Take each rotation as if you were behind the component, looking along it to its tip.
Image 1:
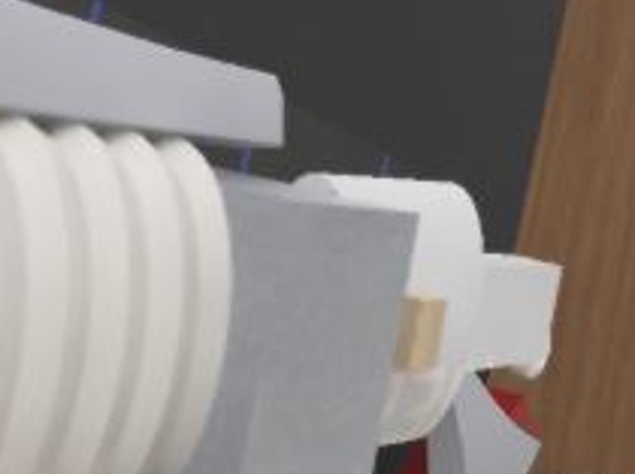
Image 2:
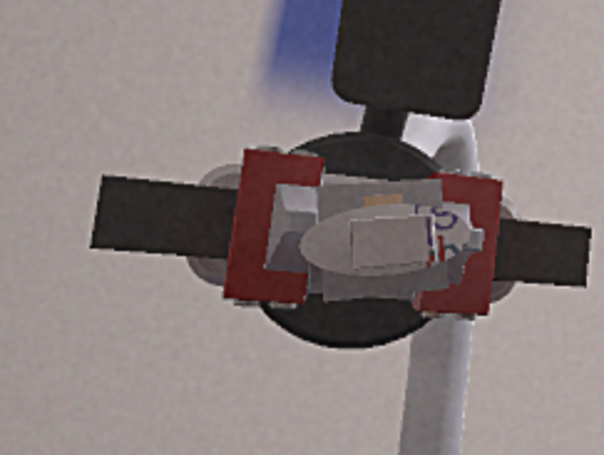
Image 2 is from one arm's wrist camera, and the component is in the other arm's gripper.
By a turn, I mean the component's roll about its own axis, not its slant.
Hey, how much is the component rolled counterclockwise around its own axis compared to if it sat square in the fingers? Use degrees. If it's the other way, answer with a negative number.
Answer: -11
